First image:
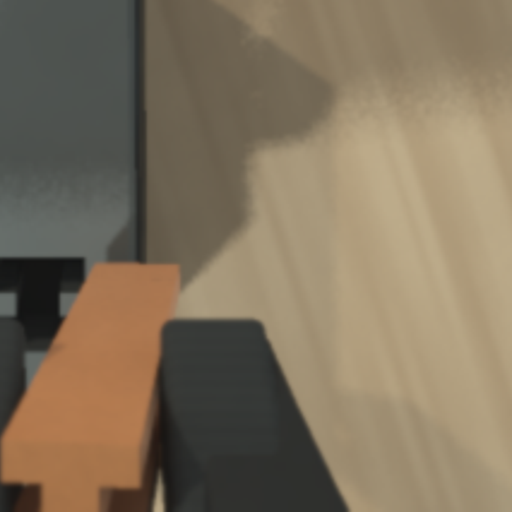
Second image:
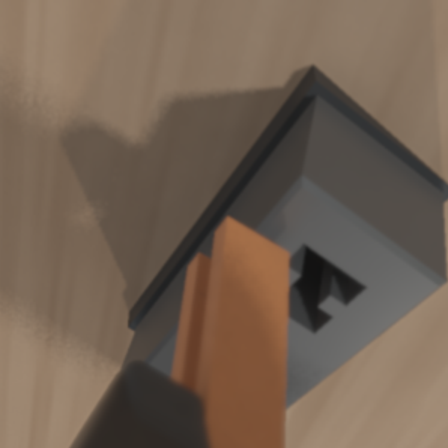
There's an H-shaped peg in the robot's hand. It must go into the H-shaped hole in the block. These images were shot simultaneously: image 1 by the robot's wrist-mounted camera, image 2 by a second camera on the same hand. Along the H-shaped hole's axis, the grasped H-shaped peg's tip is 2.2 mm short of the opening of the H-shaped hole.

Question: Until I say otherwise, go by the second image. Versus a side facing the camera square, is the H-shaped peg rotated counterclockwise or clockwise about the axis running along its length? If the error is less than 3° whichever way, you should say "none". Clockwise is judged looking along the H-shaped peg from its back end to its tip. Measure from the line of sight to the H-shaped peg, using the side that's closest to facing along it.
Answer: clockwise
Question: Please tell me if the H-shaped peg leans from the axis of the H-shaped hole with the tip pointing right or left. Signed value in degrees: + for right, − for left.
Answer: -6
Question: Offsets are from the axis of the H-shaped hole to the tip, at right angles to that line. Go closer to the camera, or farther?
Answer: Farther.
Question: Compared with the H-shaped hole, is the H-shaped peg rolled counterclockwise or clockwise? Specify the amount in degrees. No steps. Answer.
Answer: 0°
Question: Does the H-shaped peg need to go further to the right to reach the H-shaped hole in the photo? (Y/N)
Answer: Y
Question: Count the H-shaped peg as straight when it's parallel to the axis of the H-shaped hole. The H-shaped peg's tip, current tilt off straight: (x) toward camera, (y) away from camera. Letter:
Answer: x
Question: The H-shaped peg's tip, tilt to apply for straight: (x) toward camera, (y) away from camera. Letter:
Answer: y
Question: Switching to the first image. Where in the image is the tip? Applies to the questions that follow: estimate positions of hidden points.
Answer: (137, 306)
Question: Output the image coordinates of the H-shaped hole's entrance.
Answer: (37, 304)
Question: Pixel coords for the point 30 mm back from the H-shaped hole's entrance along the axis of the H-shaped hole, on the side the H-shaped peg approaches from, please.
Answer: (18, 409)
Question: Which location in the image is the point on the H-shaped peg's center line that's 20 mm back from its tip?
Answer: (116, 370)
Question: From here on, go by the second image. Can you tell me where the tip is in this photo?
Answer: (237, 259)
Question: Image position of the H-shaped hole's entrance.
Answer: (309, 291)
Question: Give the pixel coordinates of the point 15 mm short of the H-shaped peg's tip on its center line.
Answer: (229, 355)
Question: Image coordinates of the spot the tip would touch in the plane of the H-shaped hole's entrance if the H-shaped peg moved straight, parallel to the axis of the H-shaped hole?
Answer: (240, 248)
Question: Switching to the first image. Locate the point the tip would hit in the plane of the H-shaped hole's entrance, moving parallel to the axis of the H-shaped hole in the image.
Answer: (136, 300)
